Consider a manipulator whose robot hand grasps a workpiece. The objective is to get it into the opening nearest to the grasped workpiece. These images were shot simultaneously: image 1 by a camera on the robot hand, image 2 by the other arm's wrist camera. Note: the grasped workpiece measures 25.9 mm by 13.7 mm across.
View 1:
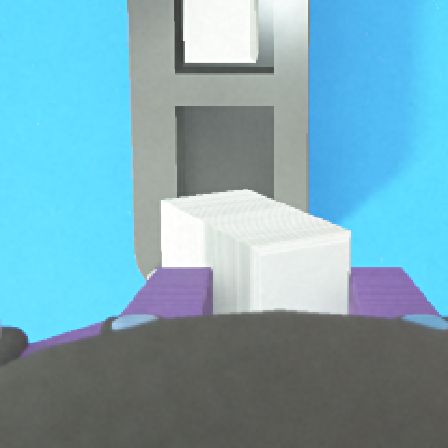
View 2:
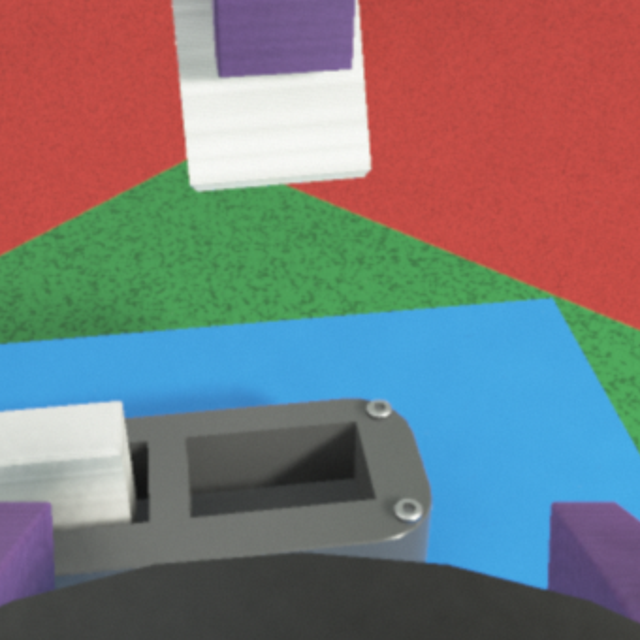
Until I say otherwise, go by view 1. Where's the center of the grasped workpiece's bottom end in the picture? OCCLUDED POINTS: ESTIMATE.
[203, 278]

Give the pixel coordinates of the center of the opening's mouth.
[225, 182]

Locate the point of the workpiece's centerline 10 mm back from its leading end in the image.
[233, 298]

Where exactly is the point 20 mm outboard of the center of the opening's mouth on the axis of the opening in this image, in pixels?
[219, 205]

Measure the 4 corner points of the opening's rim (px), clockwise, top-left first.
[175, 106], [274, 106], [274, 256], [178, 256]

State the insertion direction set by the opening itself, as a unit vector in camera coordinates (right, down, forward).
[0.00, -0.16, 0.99]

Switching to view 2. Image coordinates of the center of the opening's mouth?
[277, 467]

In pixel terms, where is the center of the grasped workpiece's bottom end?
[277, 184]

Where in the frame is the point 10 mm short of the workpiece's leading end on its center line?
[271, 116]

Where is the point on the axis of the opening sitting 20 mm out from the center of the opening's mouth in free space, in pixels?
[274, 383]

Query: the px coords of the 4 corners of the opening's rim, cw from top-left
[185, 437], [356, 421], [376, 499], [190, 518]

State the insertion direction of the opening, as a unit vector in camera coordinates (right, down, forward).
[0.01, 0.79, 0.61]

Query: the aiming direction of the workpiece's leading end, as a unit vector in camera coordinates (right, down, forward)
[0.09, 0.99, 0.15]

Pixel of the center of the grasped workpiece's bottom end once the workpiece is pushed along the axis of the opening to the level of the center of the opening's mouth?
[284, 465]

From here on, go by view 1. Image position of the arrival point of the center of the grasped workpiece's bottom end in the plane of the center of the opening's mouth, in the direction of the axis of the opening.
[227, 188]

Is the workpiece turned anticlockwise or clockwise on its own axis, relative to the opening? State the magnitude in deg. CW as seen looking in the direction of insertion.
0 degrees

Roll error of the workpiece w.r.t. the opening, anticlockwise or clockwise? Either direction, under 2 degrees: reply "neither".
neither

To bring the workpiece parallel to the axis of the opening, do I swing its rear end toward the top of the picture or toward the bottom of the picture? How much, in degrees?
Down, 1 degree

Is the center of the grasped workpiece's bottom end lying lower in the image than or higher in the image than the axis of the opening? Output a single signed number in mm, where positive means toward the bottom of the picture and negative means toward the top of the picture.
1

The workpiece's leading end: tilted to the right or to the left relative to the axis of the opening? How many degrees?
Left, 29 degrees

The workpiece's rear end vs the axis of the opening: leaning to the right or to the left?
Right
